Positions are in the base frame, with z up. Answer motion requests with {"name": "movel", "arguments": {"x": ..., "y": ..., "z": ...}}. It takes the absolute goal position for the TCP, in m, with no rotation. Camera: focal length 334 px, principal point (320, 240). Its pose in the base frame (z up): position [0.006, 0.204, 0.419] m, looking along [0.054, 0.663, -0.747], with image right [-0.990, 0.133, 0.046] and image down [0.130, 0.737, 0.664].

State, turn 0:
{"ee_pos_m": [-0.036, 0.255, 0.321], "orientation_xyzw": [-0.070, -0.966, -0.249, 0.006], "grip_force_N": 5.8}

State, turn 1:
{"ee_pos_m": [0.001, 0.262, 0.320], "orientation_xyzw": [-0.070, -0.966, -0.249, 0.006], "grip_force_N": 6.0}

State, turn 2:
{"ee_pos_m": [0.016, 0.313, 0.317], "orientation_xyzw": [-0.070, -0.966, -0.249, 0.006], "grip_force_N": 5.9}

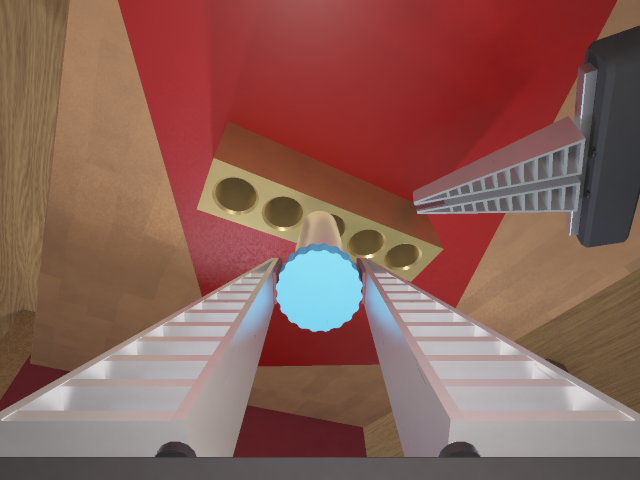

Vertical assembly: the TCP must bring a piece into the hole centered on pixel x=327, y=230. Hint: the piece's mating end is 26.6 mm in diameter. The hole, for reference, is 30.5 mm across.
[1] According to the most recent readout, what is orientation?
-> [-0.070, -0.966, -0.249, 0.006]

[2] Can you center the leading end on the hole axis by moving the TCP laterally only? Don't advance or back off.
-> {"name": "movel", "arguments": {"x": 0.011, "y": 0.330, "z": 0.317}}
